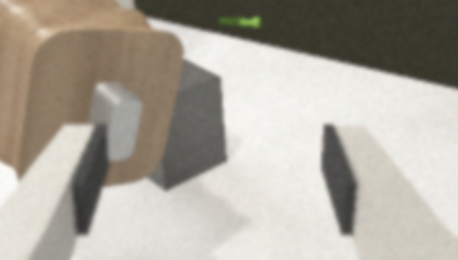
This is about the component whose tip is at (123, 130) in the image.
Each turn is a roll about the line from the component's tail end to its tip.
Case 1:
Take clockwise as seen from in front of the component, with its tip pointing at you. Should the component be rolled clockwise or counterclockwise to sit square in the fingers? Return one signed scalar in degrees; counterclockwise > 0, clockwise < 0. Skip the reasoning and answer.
17
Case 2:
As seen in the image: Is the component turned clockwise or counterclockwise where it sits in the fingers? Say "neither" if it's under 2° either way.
Clockwise
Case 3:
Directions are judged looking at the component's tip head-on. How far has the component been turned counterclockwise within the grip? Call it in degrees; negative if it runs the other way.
-17
